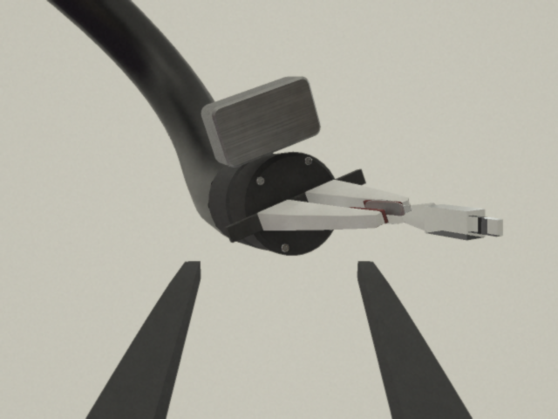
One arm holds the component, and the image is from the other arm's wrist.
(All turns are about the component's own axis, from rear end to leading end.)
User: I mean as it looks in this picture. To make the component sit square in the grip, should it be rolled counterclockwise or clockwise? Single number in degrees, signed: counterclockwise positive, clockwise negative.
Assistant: 17.6
